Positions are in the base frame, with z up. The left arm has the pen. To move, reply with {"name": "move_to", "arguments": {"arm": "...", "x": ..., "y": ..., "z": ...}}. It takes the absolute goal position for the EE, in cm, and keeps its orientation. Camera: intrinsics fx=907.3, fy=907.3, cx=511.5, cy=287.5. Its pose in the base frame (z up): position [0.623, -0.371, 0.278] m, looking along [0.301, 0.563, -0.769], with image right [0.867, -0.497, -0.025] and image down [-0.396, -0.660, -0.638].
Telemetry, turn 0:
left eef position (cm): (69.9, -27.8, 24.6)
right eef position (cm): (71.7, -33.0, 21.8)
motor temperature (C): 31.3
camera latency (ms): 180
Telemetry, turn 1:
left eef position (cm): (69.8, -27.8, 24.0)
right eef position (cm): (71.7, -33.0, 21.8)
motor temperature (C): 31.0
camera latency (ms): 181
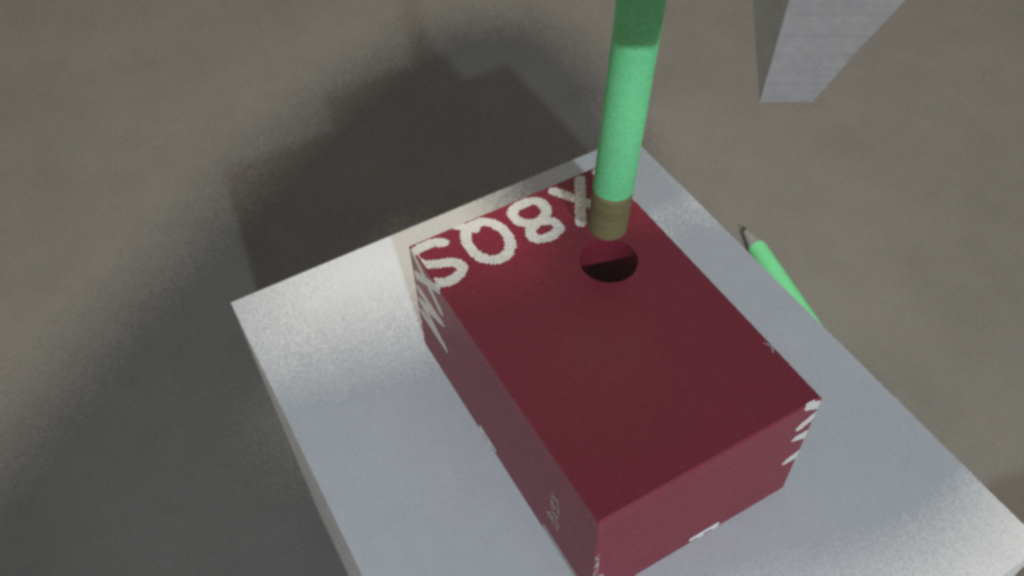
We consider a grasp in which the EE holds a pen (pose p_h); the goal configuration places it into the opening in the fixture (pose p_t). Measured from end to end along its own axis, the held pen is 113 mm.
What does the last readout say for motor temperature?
31.0 C

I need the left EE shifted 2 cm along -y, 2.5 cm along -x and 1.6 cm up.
{"name": "move_to", "arguments": {"arm": "left", "x": 67.3, "y": -29.8, "z": 25.6}}

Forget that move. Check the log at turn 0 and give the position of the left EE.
(69.9, -27.8, 24.6)

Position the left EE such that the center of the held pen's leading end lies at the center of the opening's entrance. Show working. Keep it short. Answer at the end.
Now at (69.8, -27.8, 24.0)
Move by (-0.1, -0.2, -0.6)
x: 69.8 - 0.1 = 69.7
y: -27.8 - 0.2 = -28.0
z: 24.0 - 0.6 = 23.4
Answer: {"name": "move_to", "arguments": {"arm": "left", "x": 69.7, "y": -28.0, "z": 23.4}}
